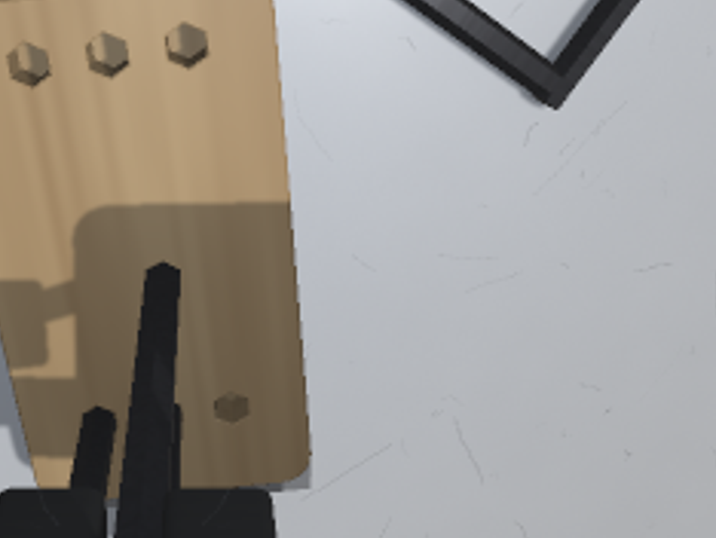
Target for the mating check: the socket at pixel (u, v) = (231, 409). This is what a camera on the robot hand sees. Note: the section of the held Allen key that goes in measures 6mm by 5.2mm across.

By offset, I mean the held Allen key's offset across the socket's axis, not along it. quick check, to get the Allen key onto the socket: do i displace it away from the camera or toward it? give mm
away from the camera, 26 mm
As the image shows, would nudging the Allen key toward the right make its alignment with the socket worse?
No
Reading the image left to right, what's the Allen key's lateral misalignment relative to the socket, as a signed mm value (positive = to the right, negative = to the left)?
-11 mm
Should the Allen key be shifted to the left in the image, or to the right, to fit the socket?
It should be shifted to the right.
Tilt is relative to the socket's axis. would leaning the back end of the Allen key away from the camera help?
no
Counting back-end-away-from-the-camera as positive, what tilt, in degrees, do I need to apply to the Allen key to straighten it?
-7 degrees
